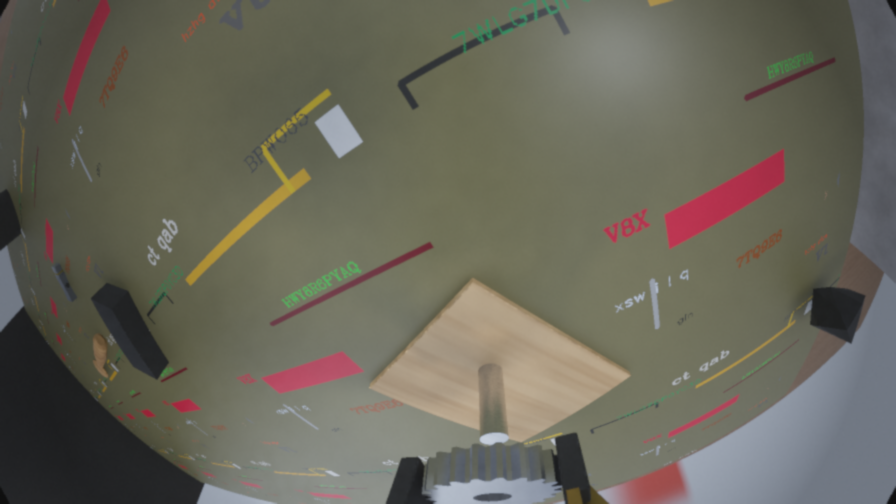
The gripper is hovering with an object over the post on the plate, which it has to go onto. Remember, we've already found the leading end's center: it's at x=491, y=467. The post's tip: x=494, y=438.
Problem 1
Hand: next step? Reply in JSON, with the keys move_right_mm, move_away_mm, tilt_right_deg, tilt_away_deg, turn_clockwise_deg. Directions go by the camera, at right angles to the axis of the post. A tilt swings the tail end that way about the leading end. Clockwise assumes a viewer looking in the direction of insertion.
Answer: {"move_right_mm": 1.1, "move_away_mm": 3.7, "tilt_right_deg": 1, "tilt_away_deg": 0, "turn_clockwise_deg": 0}
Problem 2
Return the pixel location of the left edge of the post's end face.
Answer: x=479, y=439
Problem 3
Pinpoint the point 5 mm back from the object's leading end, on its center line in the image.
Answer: x=492, y=482
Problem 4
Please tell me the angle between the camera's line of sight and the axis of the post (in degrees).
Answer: 65°
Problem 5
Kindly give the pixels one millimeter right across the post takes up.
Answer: 3.1
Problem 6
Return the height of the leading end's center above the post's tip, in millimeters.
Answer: 11.5 mm
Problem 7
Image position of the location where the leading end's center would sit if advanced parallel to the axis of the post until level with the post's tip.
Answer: x=490, y=434
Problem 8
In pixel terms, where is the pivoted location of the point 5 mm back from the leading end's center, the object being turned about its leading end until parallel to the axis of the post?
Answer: x=492, y=482
